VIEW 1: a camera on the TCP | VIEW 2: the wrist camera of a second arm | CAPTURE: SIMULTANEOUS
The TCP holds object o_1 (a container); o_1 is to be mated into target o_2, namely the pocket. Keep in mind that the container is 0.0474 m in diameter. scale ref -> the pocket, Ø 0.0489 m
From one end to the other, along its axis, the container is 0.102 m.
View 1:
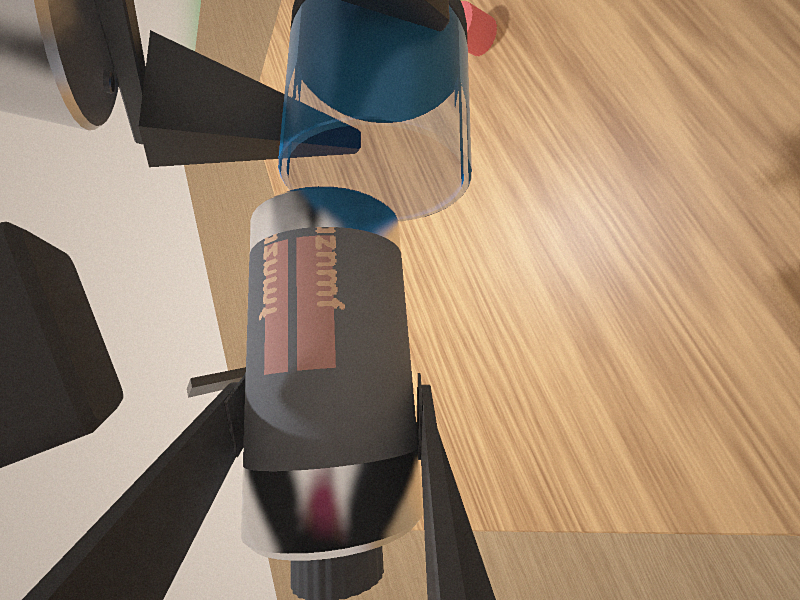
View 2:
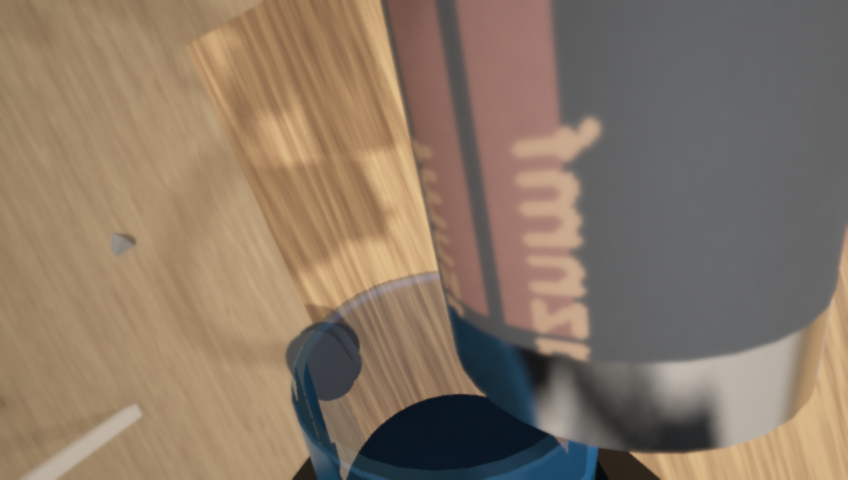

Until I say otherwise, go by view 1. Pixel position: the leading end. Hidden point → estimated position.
(327, 223)
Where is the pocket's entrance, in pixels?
(376, 183)
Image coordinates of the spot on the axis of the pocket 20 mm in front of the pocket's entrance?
(374, 250)
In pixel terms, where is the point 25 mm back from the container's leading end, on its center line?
(329, 294)
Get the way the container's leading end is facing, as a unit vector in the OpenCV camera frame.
[-0.08, -0.96, 0.27]
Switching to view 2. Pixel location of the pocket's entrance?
(442, 339)
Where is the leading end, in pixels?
(603, 330)
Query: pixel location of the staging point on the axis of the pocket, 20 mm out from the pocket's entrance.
(430, 238)
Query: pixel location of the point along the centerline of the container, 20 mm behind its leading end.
(598, 212)
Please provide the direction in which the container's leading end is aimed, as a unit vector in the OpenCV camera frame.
[0.20, 0.92, 0.35]
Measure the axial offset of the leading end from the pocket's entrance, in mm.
3
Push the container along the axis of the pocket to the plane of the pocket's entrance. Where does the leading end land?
(602, 347)
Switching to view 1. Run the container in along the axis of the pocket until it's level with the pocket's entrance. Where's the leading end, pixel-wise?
(328, 213)
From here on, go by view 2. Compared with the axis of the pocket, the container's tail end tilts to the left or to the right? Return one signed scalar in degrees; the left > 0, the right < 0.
6
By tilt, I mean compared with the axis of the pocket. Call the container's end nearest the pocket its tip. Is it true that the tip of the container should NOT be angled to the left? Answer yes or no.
no
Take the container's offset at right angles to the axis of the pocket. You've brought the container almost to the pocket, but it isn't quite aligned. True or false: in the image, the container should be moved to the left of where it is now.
True
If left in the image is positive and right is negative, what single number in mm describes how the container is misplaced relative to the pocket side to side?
-26 mm
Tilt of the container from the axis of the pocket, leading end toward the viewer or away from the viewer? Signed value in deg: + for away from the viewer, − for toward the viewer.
-2
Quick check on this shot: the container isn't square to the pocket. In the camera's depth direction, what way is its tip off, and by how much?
Toward the camera, 2°
